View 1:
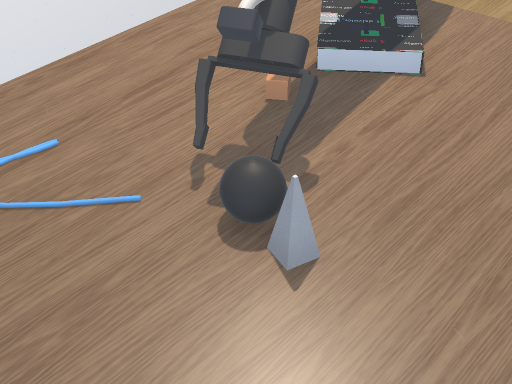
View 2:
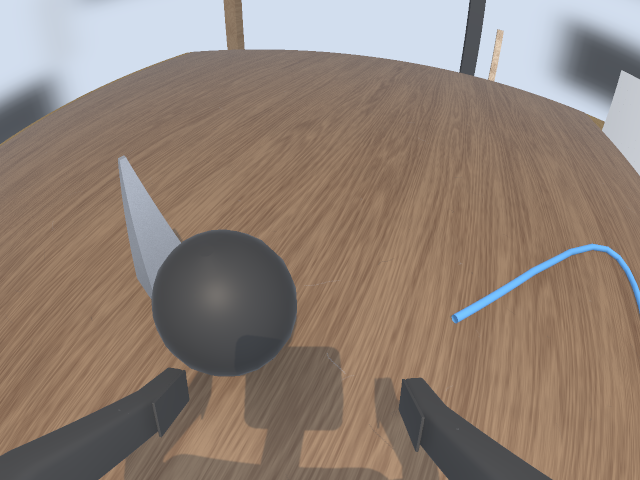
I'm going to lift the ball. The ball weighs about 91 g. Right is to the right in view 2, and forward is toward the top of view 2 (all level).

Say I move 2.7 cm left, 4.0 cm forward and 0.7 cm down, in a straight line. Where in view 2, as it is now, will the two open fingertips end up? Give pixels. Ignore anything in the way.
(160, 305) and (323, 314)

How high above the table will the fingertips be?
3.2 cm

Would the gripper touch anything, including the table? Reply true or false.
true

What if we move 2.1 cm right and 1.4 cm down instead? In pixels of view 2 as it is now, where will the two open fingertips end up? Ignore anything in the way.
(250, 403) and (443, 401)

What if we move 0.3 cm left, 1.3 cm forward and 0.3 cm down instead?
(190, 357) and (386, 366)
